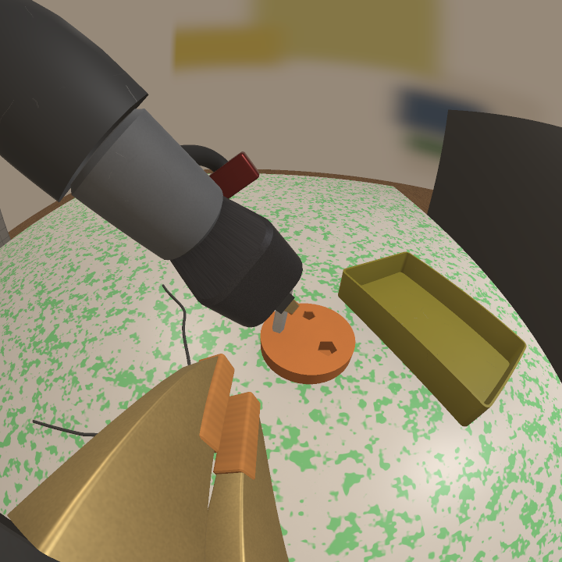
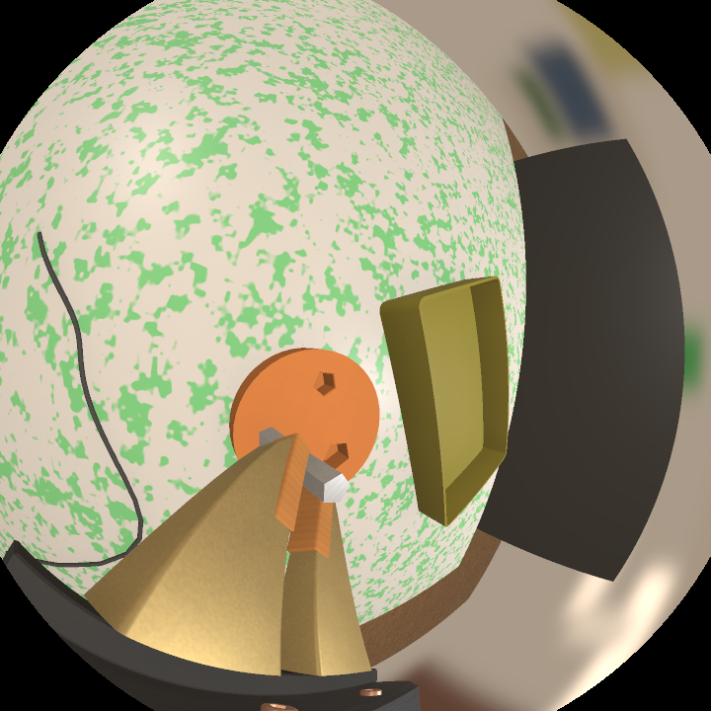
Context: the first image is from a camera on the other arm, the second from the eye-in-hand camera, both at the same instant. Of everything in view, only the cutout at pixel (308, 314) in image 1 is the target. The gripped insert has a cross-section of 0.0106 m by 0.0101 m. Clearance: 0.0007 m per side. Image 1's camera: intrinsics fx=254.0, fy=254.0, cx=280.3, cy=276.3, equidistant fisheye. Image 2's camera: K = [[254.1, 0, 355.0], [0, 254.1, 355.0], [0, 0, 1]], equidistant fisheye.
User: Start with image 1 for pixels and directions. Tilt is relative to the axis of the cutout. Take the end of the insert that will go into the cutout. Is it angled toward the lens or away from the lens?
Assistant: Toward the lens
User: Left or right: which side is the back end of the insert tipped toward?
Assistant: Right
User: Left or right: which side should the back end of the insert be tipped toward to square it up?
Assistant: Left
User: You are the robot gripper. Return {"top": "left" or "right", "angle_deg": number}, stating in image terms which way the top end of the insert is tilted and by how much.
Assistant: {"top": "right", "angle_deg": 6}
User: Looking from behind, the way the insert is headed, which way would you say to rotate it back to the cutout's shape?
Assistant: Clockwise.
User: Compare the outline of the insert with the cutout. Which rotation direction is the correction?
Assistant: Clockwise
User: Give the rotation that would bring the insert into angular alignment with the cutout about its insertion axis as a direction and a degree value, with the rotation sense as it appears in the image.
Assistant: clockwise 21 deg
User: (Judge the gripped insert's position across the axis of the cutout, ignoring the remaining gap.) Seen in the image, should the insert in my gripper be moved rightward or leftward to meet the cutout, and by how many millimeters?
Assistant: Rightward, 27.3 mm
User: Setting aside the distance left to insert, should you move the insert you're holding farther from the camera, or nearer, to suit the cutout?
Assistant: Farther
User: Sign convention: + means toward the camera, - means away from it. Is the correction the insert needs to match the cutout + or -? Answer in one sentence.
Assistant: The correction is -.
